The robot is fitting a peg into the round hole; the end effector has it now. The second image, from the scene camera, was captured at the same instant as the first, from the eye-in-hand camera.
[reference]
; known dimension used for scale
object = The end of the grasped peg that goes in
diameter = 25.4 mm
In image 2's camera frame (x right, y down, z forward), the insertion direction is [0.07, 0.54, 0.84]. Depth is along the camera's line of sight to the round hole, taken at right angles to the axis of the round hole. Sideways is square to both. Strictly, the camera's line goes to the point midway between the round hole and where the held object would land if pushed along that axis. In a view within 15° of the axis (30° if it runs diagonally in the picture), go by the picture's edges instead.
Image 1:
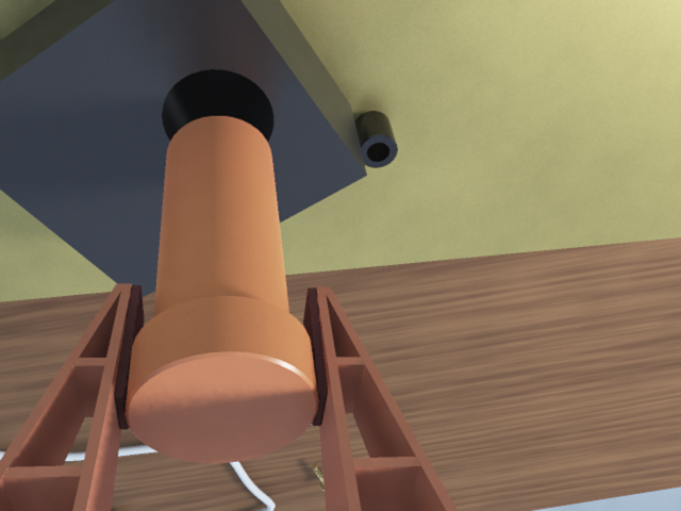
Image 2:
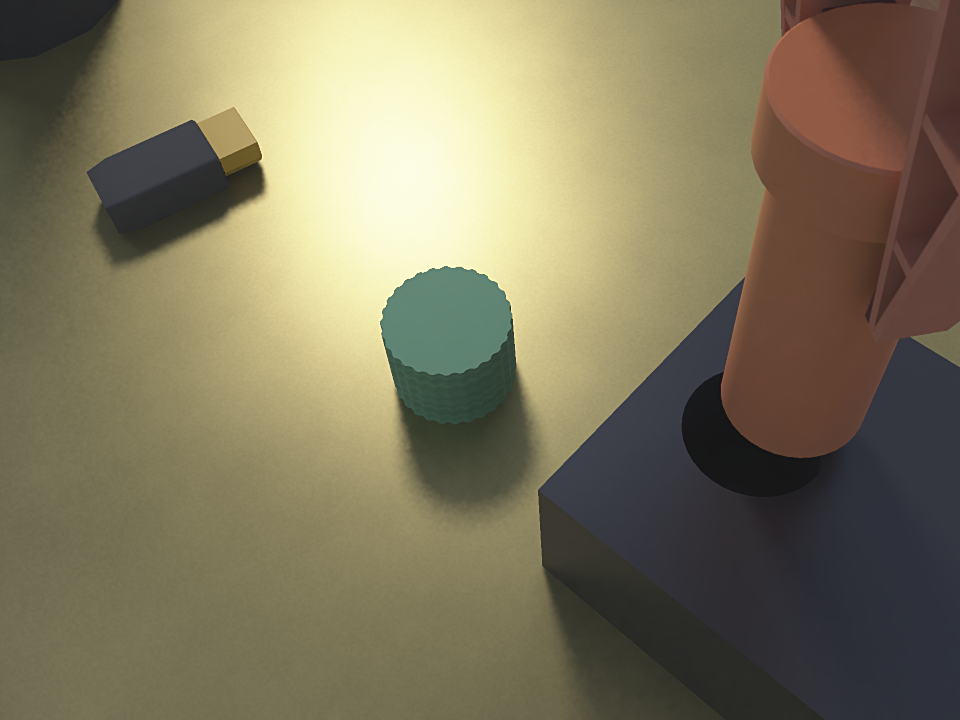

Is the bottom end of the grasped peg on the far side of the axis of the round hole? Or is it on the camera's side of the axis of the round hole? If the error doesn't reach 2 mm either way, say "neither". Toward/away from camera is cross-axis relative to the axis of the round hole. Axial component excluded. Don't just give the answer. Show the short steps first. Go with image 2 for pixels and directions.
Image 2: tip at (790, 402), round hole at (756, 429)
Image 1: tip at (219, 156), round hole at (218, 120)
Let g be the gap along the axis, d the offset away from image 2's camera, and s the offset to the right in image 2
s ≈ 4.3 mm
In image 2 it looks 6.7 mm out along the axis: 0.5 g + 0.86 d - 0.02 s = 6.7
In image 1 it looks 0.7 mm across the axis (right is positive): 0.87 d - 0.5 s = 0.7
Solving: g = 7.9 mm, d = 3.3 mm
=> far side

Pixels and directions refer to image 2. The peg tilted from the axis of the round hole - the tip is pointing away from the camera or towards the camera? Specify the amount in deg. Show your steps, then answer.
Tip at (790, 402)
50 mm back along its center line: (851, 216)
If it were straight, that would be at (850, 226)
The difference has a component of 9.3 px away from the camera
At about 5.33 px/mm, that's 9.3 / 5.33 = 1.7 mm
Its rear end leans asin(1.7 / 50) = 2° that way, so its tip points towards the camera
=> 2° towards
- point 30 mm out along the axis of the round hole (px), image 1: (215, 193)
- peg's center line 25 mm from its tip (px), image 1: (221, 221)
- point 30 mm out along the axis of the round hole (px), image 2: (782, 341)
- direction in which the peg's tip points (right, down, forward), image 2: [0.06, 0.57, 0.82]
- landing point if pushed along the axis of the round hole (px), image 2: (783, 422)
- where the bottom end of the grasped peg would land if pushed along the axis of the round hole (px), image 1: (220, 139)

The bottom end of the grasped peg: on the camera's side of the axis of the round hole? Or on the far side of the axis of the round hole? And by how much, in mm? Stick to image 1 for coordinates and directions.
5.4 mm to the far side

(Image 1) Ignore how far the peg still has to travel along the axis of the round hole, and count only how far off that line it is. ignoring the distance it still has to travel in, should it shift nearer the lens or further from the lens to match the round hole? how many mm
nearer the lens, 5.4 mm
